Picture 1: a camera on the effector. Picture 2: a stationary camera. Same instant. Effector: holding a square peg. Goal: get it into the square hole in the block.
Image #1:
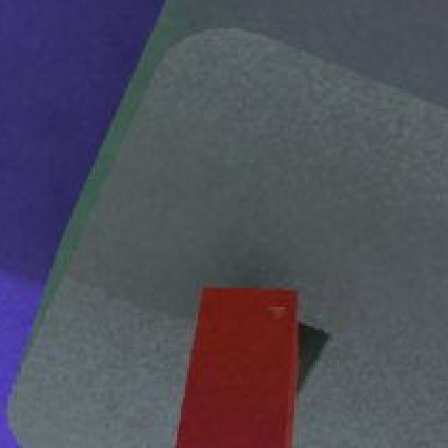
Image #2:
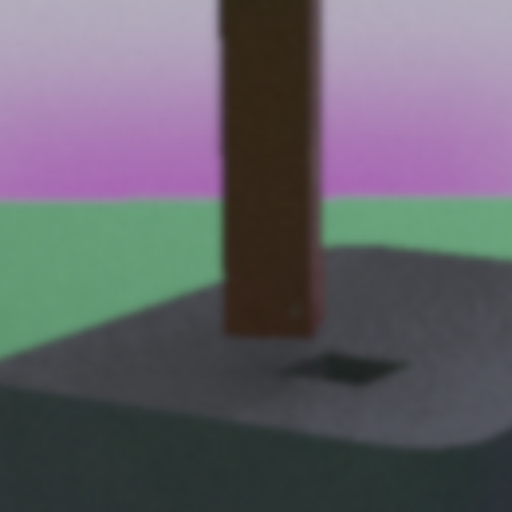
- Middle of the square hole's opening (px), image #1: [263, 353]
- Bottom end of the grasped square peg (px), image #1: [251, 326]
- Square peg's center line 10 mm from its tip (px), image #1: [240, 412]
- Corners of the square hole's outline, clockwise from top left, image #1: [235, 299], [330, 335], [290, 406], [198, 371]
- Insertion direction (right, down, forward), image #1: [0.09, -0.42, 0.90]
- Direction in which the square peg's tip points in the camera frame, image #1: [0.09, -0.43, 0.90]
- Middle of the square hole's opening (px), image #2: [344, 368]
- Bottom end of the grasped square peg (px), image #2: [274, 327]
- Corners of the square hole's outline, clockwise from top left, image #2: [274, 373], [327, 351], [413, 362], [362, 386]
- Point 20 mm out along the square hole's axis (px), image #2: [342, 142]
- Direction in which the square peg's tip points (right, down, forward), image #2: [0.00, 0.96, 0.29]
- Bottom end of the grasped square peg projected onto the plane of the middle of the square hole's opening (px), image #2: [275, 368]
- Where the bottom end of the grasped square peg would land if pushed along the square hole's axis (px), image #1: [254, 297]
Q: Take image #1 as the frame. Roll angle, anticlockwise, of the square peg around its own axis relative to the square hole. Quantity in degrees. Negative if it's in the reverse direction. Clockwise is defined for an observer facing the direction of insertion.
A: 24
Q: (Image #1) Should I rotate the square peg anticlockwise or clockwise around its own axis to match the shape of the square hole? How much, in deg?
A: Clockwise, 24°
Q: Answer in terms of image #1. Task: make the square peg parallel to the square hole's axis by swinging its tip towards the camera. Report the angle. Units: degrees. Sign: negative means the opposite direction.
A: -1
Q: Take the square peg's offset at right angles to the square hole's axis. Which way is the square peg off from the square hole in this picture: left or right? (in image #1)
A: left
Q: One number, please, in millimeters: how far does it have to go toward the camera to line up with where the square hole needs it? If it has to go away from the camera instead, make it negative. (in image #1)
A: -6.0 mm
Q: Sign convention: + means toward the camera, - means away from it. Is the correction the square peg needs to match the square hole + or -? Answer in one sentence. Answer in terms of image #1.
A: The correction is -.
